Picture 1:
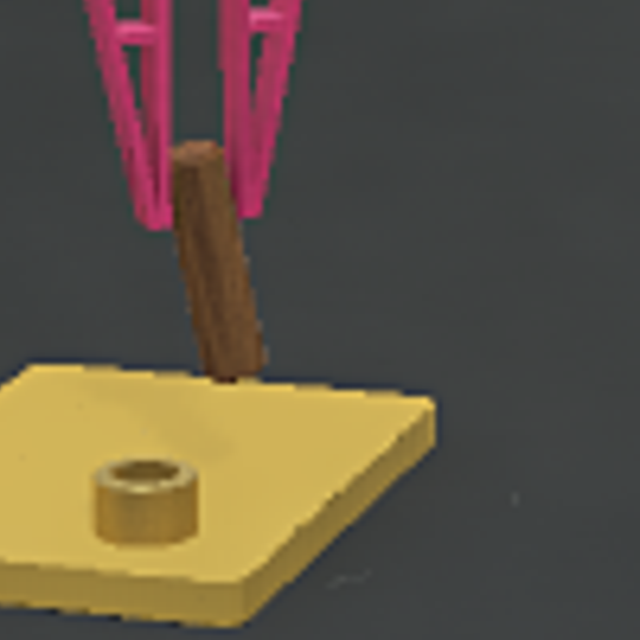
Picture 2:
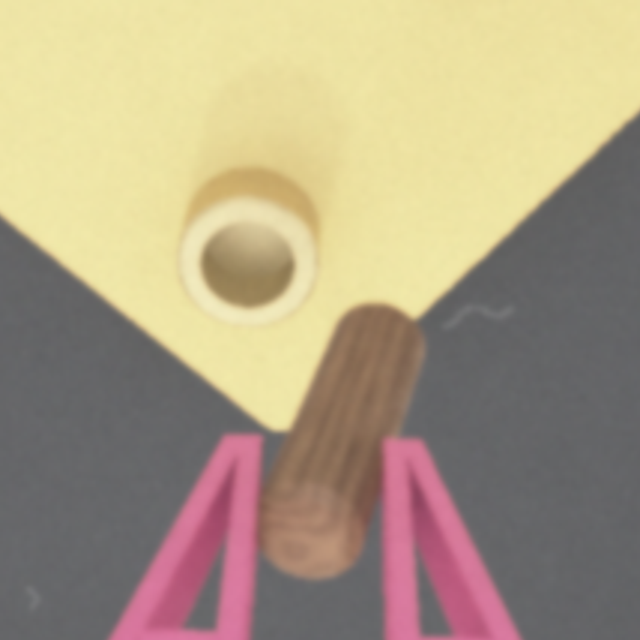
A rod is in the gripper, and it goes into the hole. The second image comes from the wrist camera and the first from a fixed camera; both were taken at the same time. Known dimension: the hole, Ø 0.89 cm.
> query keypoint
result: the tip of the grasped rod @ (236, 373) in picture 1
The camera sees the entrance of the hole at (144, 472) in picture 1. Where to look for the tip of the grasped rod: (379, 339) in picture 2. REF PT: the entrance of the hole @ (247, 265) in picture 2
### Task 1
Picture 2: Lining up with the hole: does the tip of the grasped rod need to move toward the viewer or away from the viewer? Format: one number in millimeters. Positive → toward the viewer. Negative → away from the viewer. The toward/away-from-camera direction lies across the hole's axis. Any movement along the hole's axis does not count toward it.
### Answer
1

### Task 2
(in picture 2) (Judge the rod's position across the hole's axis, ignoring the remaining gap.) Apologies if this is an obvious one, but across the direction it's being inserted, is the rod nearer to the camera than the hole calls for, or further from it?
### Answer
further
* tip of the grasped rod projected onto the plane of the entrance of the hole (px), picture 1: (237, 462)
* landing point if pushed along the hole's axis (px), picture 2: (377, 280)
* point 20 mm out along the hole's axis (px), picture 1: (141, 319)
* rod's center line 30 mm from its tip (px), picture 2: (305, 534)

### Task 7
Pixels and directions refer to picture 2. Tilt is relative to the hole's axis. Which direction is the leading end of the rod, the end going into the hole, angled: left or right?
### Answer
right

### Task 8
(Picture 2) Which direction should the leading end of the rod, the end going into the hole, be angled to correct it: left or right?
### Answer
left
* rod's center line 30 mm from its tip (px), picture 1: (190, 152)

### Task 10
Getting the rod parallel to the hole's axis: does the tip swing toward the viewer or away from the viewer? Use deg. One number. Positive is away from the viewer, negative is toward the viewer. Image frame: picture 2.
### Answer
0
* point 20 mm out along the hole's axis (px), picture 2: (234, 369)
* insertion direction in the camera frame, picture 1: [-0.01, 0.97, 0.25]

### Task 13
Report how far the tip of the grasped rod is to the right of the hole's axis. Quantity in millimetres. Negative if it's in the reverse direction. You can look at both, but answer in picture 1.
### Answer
12

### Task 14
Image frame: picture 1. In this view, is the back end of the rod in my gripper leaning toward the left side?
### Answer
Yes

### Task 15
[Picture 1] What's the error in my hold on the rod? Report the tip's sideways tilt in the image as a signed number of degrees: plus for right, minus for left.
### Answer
10°
